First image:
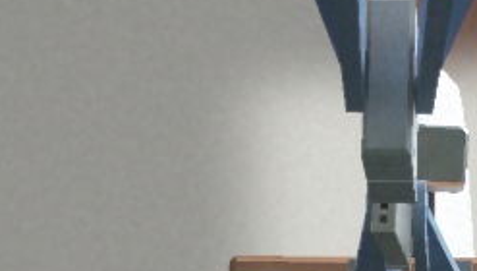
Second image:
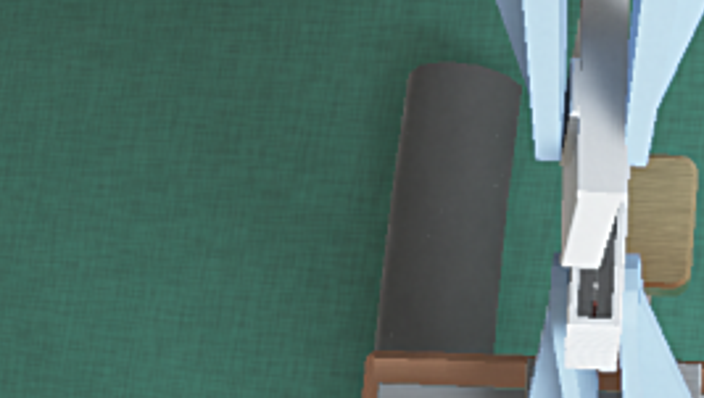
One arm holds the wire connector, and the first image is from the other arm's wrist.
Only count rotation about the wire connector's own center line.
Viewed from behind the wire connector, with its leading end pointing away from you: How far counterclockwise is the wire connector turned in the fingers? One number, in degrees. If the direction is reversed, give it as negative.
1.9
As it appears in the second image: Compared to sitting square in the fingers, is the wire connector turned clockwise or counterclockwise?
counterclockwise
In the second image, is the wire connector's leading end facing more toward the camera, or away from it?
away
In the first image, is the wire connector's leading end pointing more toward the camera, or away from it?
toward
